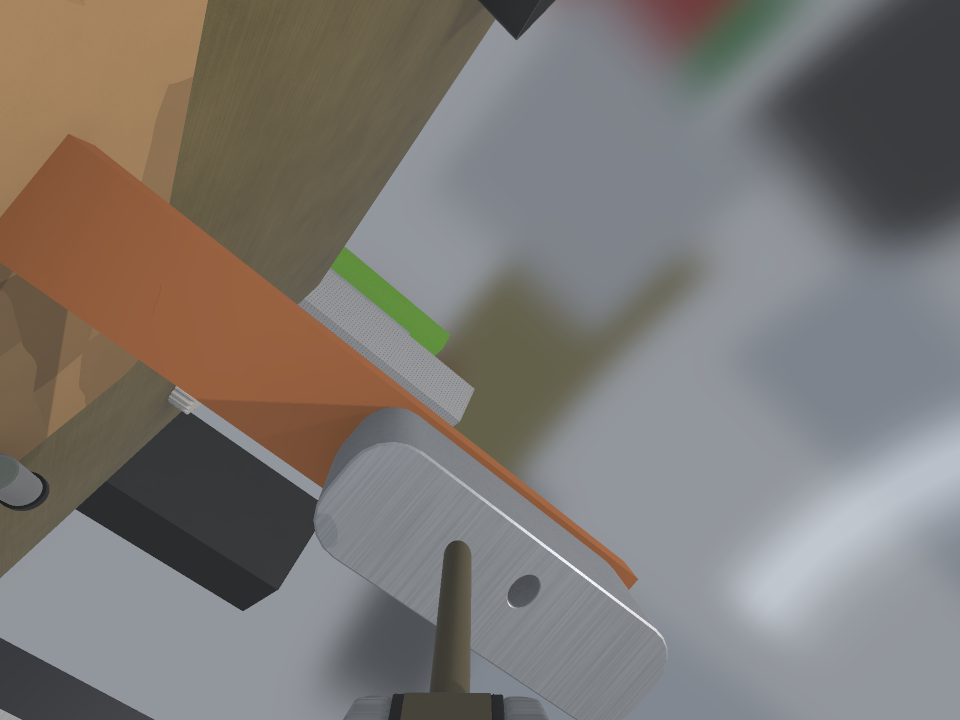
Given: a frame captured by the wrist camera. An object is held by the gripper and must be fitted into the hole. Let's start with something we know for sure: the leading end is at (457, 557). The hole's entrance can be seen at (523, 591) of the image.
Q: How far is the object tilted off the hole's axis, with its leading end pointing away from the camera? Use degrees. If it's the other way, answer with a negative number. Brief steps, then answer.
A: Leading end at (457, 557)
30 mm back along its center line: (450, 678)
If it were straight, that would be at (479, 665)
The difference has a component of 3.2 px further from the camera
At about 5.83 px/mm, that's 3.2 / 5.83 = 0.5 mm
Its tail end leans asin(0.5 / 30) = 1° that way, so its leading end points nearer to the camera
Answer: -1

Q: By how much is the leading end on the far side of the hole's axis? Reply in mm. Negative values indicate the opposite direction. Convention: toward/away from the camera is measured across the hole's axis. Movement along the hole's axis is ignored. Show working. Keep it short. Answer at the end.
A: Leading end at (457, 557), hole at (523, 591)
Gap along the axis ≈ 12.1 mm
Pushed straight in, it lands at (451, 529)
Its miss has a component of 82.6 px nearer to the camera
Scale that way ≈ 3.83 px/mm
Offset = 82.6 / 3.83 = 21.6 mm
Answer: -21.6

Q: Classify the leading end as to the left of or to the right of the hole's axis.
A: left

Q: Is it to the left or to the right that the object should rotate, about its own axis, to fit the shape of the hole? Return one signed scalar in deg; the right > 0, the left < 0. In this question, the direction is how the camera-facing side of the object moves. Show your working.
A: Across its leading end, its midline runs from (443, 557) to (471, 557)
Matched to the hole, that would run from (446, 549) to (468, 565)
So it's rolled about 40° to the left
Answer: 40

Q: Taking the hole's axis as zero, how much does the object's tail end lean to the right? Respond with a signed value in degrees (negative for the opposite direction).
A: -9

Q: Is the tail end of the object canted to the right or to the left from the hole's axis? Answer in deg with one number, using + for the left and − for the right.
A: 9

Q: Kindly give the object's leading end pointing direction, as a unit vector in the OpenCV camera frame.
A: [-0.01, -0.21, 0.98]

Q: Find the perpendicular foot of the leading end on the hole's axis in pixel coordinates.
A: (537, 625)
